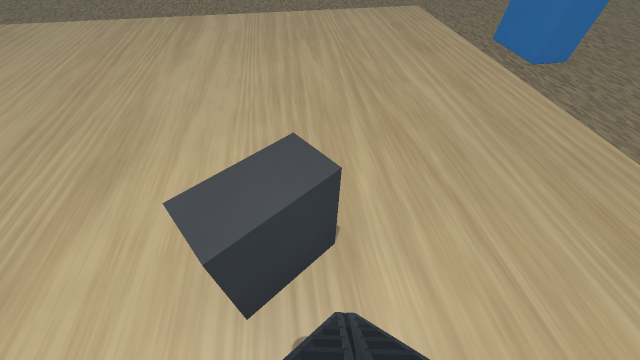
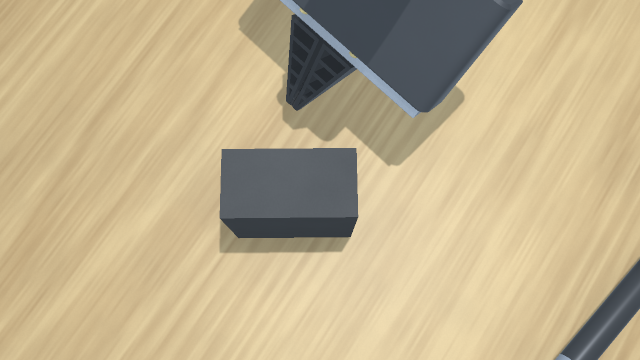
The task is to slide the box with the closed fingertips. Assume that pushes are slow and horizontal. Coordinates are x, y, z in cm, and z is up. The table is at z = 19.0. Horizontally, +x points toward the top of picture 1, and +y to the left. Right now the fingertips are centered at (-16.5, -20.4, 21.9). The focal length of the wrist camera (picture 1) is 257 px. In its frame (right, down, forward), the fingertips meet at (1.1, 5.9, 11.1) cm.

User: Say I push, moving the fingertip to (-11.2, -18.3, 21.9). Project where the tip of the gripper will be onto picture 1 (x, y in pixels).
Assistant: (302, 214)

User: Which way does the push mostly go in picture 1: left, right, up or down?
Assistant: up

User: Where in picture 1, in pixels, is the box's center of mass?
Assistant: (269, 228)

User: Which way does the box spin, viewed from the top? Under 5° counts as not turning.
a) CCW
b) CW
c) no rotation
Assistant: a
